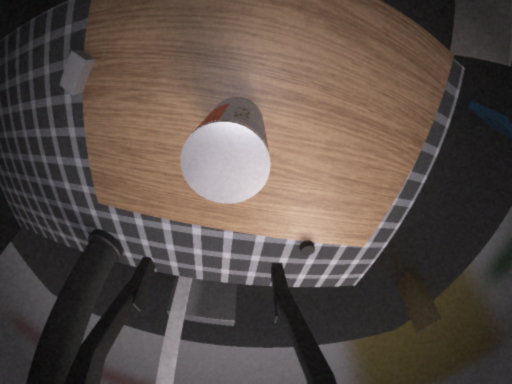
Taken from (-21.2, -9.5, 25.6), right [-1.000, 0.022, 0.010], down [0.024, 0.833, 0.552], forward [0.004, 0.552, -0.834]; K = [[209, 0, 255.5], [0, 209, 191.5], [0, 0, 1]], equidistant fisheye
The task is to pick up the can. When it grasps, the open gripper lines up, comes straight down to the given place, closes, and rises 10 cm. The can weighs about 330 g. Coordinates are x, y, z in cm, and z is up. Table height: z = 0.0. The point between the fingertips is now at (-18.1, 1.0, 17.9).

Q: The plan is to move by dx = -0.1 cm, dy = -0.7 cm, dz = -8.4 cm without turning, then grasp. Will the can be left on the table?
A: Yes.

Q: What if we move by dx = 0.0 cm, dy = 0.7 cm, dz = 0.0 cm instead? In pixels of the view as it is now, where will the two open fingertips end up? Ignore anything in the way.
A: (157, 267) and (270, 273)

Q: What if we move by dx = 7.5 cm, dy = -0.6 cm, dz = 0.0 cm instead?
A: (75, 246) and (154, 258)
